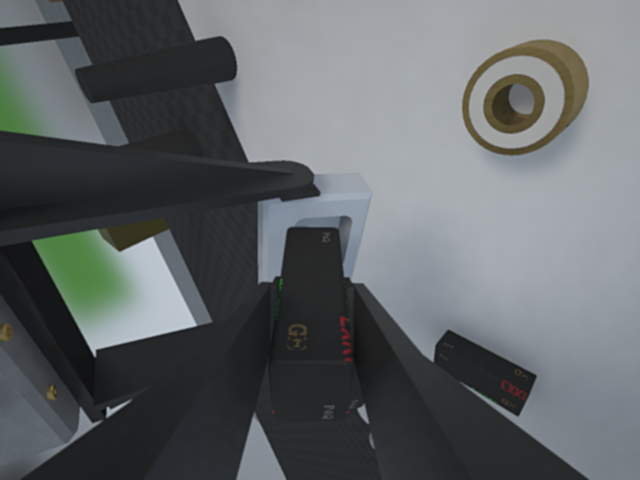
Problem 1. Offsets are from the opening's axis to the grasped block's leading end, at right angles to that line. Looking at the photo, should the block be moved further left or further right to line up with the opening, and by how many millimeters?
Further right, 4 mm
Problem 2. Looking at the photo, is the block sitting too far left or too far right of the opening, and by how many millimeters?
Too far left, 4 mm
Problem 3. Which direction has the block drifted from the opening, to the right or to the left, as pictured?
It has drifted to the left.
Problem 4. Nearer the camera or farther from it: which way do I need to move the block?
Farther from it.
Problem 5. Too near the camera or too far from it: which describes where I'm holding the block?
Too near the camera.
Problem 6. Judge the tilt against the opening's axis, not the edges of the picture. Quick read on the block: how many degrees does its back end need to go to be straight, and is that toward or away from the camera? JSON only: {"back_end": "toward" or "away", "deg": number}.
{"back_end": "away", "deg": 11}
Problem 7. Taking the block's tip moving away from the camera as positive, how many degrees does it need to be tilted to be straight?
-11°
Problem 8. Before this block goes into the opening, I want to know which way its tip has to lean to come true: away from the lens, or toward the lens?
Toward the lens
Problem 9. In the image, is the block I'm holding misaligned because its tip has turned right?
Yes
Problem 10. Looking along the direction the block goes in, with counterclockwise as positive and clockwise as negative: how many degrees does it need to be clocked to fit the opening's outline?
-4°
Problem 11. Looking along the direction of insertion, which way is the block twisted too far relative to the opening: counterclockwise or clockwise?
counterclockwise
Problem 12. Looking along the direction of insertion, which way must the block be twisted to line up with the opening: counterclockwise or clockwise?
clockwise
